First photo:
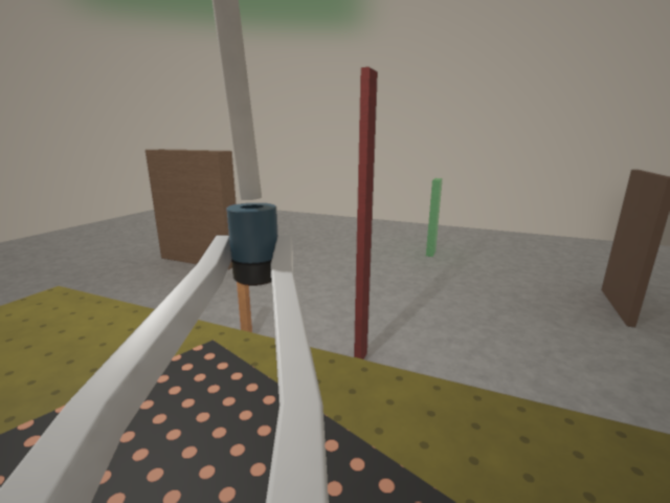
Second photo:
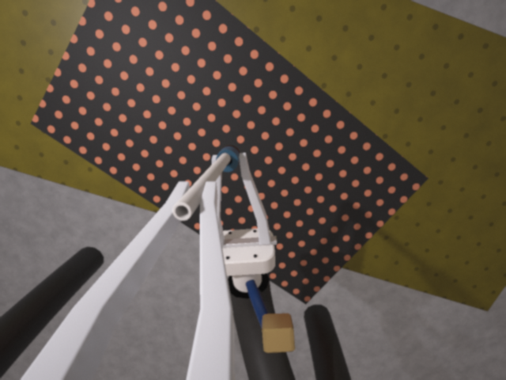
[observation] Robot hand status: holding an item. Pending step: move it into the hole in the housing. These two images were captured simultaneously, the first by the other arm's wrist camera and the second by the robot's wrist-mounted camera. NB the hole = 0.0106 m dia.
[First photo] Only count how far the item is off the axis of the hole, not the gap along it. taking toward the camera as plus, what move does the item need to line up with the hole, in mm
+3.5 mm

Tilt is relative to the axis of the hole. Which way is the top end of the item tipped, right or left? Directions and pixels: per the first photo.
It's tipped left.

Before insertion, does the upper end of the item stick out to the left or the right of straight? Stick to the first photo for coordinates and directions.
left

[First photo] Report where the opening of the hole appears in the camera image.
[251, 206]

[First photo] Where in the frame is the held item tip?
[251, 198]

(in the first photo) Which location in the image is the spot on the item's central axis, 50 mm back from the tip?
[235, 77]

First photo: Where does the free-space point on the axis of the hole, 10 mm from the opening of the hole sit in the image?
[250, 184]

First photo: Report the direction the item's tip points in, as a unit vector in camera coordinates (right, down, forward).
[0.05, 0.95, 0.32]

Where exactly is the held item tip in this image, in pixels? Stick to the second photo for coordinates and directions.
[225, 158]

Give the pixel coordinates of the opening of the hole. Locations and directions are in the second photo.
[226, 161]

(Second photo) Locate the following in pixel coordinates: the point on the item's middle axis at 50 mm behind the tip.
[214, 171]

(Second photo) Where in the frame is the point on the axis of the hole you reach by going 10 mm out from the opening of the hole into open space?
[225, 163]

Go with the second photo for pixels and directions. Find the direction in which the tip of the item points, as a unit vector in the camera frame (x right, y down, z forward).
[0.07, -0.32, 0.95]

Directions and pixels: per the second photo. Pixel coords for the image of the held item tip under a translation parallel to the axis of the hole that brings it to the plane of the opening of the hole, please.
[225, 157]

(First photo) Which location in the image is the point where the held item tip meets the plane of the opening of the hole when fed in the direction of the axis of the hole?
[251, 205]

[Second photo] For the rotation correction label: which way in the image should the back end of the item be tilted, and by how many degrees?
Right, 3°

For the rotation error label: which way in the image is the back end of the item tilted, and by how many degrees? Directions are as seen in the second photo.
Left, 3°
